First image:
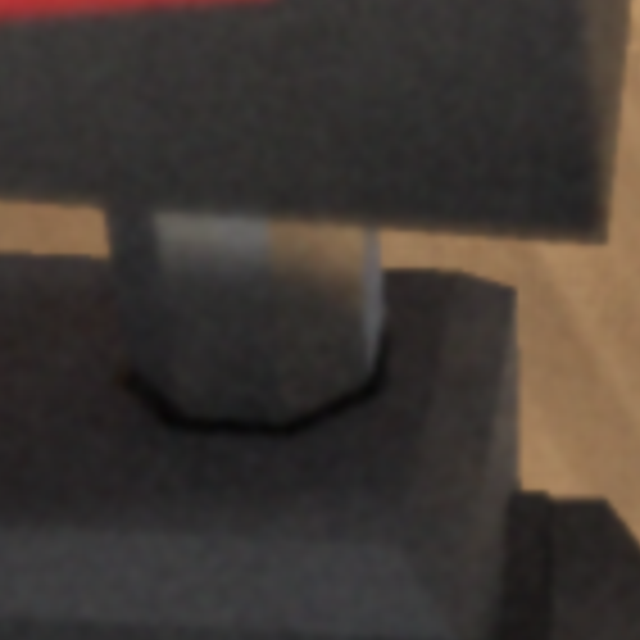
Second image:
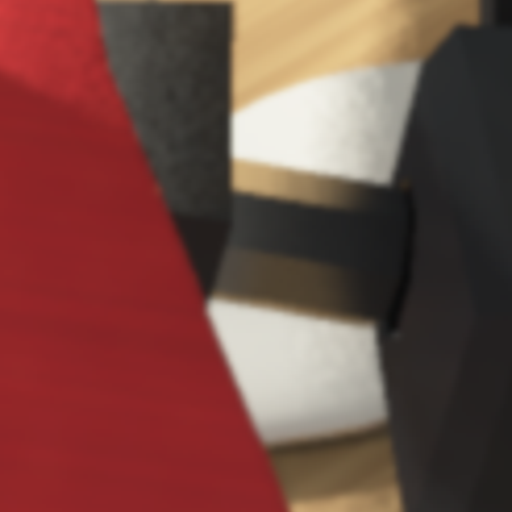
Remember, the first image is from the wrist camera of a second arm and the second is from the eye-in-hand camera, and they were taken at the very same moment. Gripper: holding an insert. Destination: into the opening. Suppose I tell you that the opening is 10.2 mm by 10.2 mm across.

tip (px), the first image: [257, 345]
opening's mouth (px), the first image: [258, 355]
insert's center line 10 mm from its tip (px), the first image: [236, 126]
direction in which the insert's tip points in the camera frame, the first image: [-0.03, 0.72, 0.70]
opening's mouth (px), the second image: [395, 259]
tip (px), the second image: [388, 259]
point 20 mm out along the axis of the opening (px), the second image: [106, 230]
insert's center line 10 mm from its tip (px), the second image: [245, 233]
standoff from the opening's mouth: 0.5 mm
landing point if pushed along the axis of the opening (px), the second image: [395, 259]
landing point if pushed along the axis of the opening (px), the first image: [258, 355]
